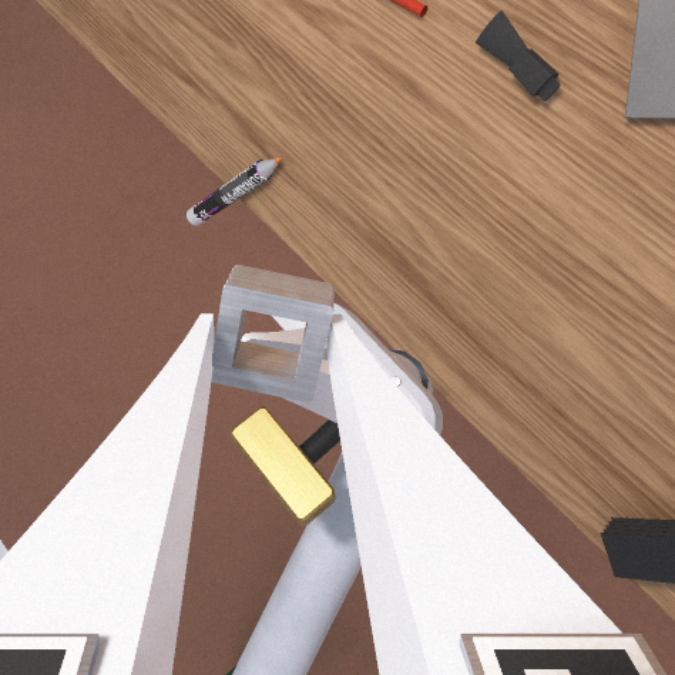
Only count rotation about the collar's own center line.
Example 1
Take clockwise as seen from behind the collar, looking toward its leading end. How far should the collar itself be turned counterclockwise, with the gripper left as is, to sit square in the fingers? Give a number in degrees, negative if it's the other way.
10
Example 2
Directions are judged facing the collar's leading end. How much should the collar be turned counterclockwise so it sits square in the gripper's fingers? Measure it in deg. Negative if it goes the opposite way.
-10
